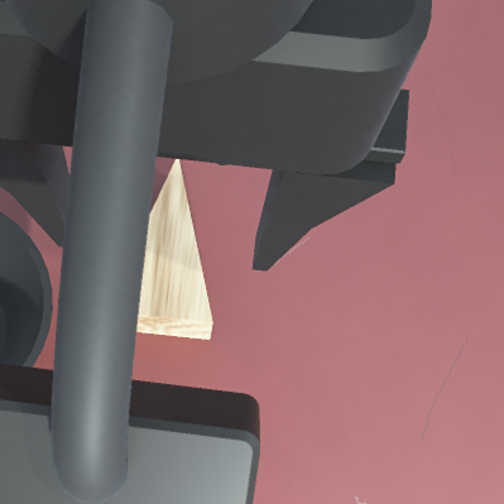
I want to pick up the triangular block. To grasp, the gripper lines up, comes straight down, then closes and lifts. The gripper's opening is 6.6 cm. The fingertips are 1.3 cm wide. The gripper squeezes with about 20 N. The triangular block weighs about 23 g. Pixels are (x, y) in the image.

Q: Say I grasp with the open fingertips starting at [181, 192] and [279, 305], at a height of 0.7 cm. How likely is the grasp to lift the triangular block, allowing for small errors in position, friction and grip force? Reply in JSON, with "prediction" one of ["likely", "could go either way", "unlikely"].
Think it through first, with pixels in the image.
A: Way in: a finger hits the triangular block at [179, 162].
Answer: {"prediction": "unlikely"}
